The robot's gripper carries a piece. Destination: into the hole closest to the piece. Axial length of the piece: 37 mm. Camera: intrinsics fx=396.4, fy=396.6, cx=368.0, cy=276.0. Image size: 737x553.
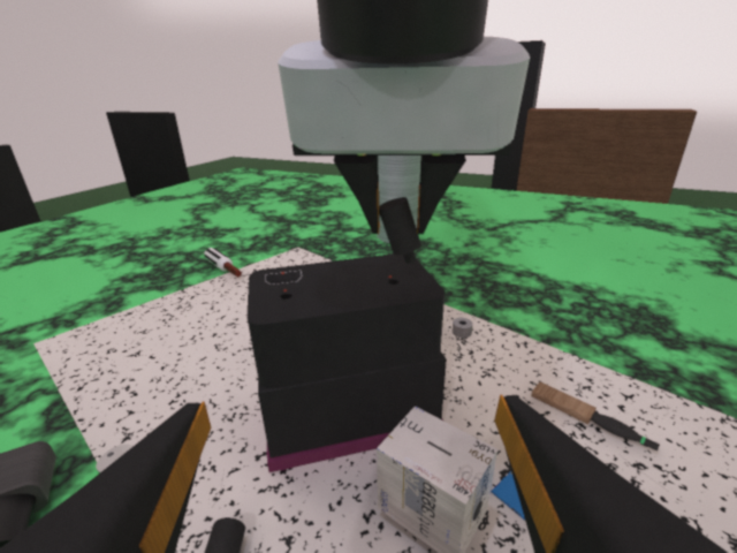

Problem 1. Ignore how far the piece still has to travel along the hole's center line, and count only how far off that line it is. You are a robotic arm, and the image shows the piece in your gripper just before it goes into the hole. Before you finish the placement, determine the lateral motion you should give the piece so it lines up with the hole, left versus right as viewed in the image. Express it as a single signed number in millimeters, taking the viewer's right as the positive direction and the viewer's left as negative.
-10.6 mm
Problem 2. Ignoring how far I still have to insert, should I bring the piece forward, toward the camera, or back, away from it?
I should bring it back.
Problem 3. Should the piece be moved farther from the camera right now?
Yes
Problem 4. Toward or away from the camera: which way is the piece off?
Toward the camera
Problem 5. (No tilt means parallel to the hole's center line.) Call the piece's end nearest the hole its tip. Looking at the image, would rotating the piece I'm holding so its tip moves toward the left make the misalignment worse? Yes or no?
No
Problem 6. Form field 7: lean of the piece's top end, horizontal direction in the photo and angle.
Left, 18°
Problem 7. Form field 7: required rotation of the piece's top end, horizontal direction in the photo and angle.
Right, 18°
